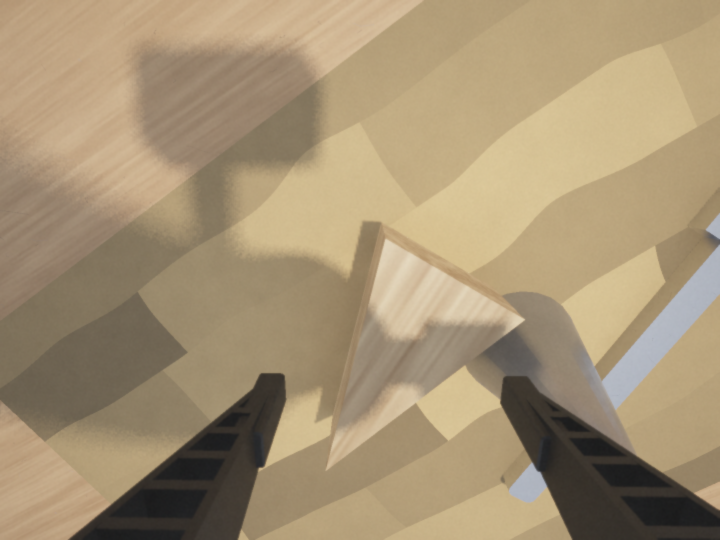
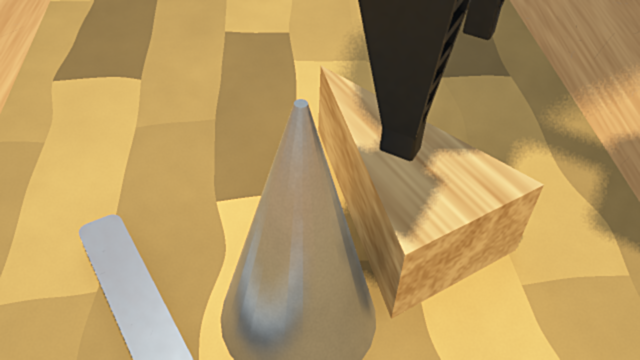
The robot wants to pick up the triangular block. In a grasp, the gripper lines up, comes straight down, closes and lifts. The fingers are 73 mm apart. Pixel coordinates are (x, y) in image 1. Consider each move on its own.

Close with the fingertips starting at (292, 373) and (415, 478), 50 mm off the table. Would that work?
No.

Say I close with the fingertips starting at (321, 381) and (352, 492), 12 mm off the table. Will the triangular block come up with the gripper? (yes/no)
no

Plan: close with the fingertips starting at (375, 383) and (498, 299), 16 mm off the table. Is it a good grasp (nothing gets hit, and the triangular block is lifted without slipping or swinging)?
No.

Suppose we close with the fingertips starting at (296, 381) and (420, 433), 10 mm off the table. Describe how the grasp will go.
It's held firmly, and lifts cleanly.

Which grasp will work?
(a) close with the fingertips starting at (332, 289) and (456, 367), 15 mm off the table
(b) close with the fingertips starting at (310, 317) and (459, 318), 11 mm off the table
(a)

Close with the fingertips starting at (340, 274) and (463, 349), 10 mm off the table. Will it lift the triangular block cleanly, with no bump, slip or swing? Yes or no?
No
